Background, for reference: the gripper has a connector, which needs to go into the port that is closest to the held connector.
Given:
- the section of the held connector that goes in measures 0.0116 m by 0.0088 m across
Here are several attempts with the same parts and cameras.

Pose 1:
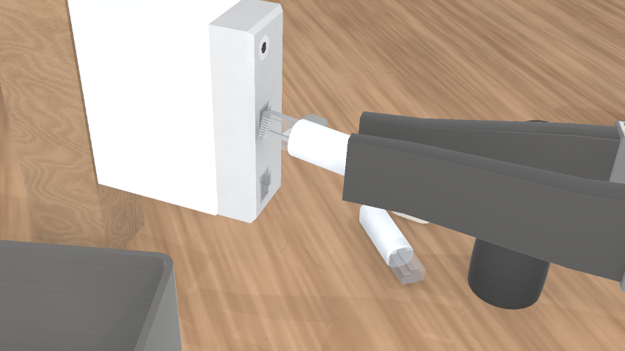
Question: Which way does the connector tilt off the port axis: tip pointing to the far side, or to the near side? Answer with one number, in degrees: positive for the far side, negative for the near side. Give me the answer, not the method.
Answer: 9.3
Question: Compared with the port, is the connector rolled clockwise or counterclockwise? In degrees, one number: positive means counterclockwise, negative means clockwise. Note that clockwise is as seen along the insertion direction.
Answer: -20.2
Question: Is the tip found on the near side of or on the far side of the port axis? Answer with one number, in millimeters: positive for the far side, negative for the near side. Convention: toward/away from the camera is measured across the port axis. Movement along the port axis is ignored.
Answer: -2
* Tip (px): (264, 124)

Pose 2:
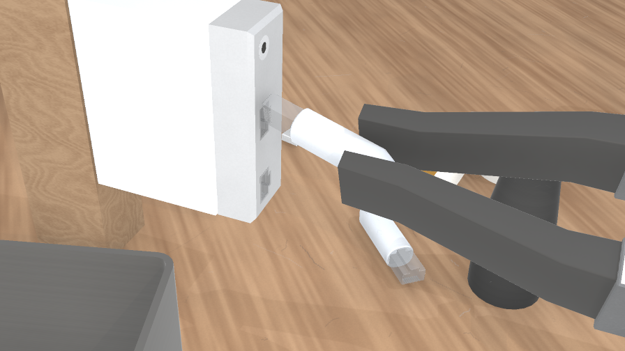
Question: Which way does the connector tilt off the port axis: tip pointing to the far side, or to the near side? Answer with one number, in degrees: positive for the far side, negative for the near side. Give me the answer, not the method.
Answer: 6.3
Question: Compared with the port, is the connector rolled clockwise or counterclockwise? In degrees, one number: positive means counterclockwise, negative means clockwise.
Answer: 21.3
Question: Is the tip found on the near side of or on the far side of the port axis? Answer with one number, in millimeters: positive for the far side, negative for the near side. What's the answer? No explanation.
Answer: -4
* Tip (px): (268, 107)
